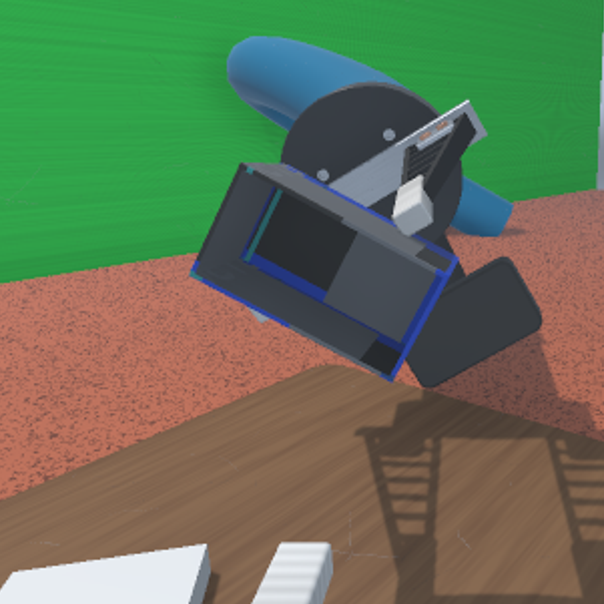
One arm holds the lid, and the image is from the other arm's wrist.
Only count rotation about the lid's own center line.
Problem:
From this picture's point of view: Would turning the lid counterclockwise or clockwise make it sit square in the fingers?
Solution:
clockwise
